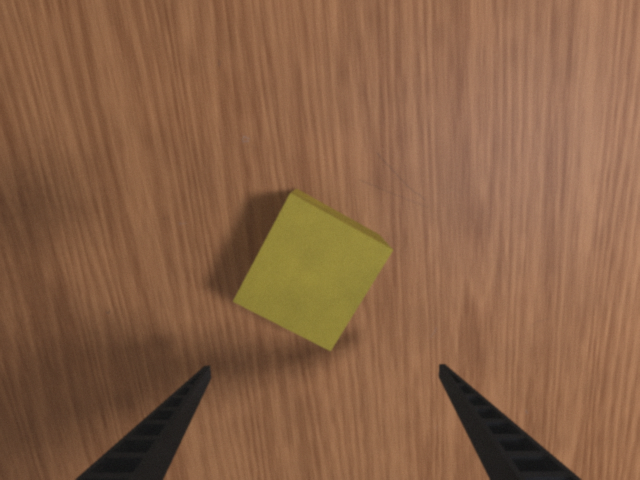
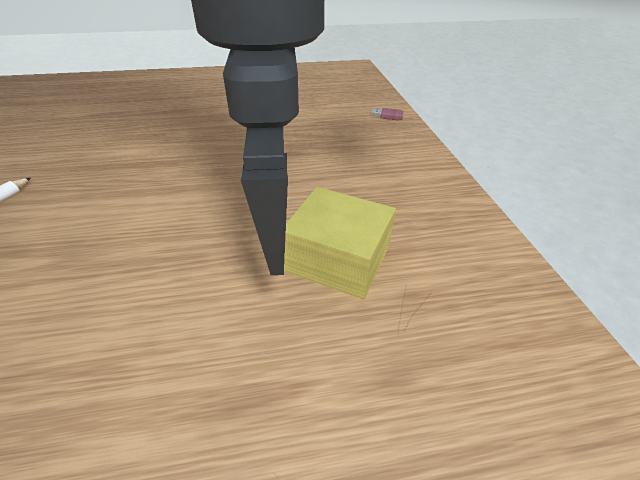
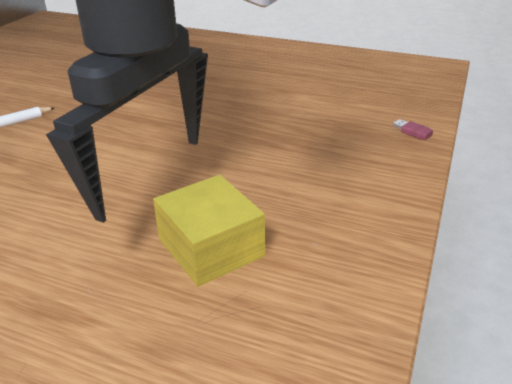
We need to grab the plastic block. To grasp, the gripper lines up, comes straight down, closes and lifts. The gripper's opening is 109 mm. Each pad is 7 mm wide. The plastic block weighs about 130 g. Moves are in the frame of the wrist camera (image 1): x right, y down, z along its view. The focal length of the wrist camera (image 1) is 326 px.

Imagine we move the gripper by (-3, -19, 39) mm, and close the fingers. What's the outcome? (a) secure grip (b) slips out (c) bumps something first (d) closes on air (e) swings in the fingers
b

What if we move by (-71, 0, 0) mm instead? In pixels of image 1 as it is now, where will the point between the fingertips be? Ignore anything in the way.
(175, 371)
